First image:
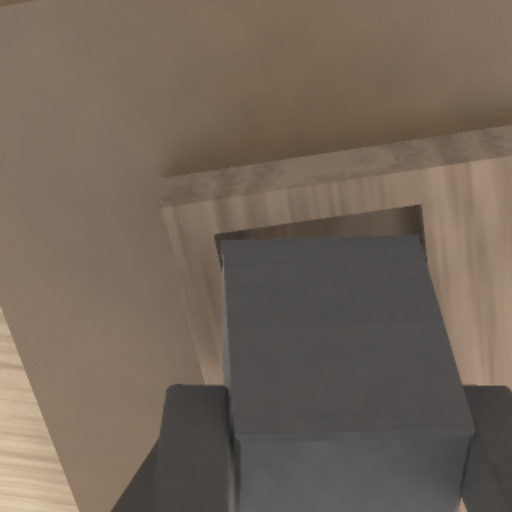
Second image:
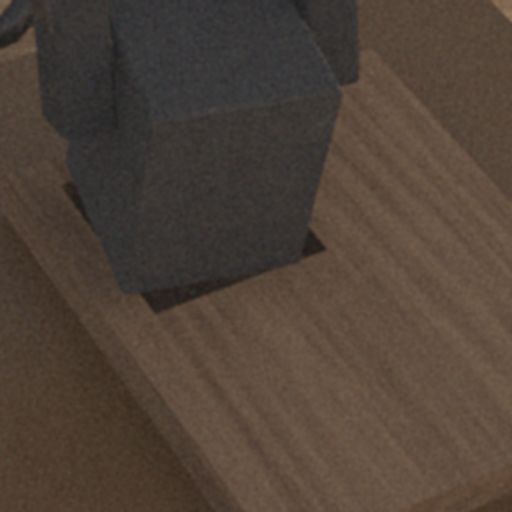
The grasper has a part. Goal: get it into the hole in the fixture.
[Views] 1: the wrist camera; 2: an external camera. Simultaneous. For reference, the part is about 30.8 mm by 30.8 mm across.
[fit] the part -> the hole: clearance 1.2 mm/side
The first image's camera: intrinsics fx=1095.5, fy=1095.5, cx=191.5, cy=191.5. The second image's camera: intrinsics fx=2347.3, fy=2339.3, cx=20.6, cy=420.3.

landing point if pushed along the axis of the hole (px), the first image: x=314, y=300
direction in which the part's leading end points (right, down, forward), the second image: [-0.08, 0.61, 0.79]
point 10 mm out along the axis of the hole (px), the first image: x=334, y=339
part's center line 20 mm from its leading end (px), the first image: x=329, y=397
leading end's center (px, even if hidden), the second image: x=179, y=214
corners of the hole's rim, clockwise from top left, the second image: x=59, y=185, x=227, y=126, x=328, y=249, x=154, y=314
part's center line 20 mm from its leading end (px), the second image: x=196, y=130
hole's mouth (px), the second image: x=192, y=217
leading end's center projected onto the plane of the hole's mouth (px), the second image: x=179, y=221
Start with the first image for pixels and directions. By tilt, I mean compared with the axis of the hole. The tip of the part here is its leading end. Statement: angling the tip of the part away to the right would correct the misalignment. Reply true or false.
true
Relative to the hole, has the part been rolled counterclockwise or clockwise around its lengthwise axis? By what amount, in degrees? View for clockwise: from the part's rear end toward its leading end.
10 degrees clockwise
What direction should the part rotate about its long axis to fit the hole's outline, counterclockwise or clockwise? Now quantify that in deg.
10 degrees counterclockwise
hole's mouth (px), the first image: x=329, y=299
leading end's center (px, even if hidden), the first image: x=315, y=306
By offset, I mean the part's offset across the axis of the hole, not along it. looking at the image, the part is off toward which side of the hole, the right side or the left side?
the left side
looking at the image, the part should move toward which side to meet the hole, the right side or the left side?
the right side
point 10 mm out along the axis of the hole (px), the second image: x=197, y=174
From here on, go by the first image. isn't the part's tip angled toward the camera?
yes
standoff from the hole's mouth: 0.15 cm
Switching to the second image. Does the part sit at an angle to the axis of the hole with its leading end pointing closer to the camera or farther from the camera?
farther
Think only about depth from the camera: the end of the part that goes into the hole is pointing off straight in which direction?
Away from the camera
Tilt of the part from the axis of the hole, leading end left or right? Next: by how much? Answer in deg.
4 degrees left
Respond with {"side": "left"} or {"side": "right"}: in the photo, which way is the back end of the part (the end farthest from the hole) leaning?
{"side": "right"}
